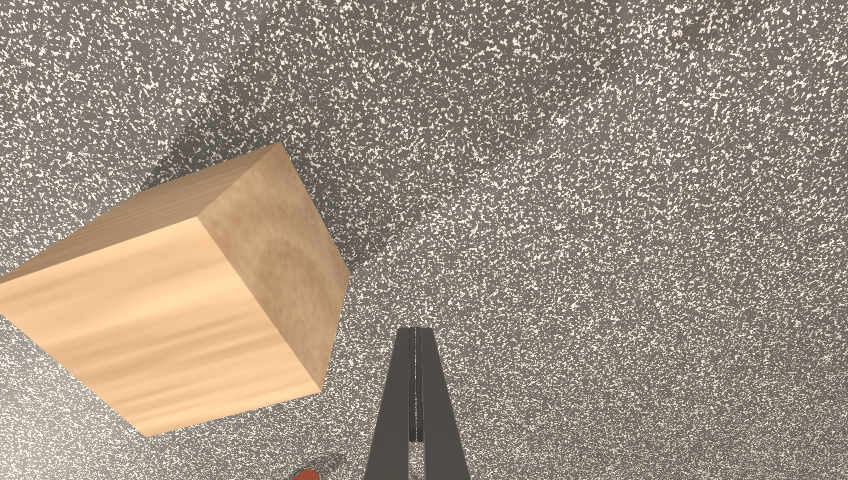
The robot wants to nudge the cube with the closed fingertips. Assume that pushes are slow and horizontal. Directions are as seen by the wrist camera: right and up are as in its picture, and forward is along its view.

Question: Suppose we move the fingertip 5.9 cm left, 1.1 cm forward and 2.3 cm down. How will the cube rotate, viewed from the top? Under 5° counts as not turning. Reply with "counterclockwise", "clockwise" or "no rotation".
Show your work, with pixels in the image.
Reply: The push goes from (415, 332) to (241, 391).
In the image, it goes mostly left.
The center of mass is at (217, 280). Projected to the push's height, it's at (181, 327).
The push's line passes below the center of mass.
Pushing left, below the center of mass, turns it clockwise.
Answer: clockwise
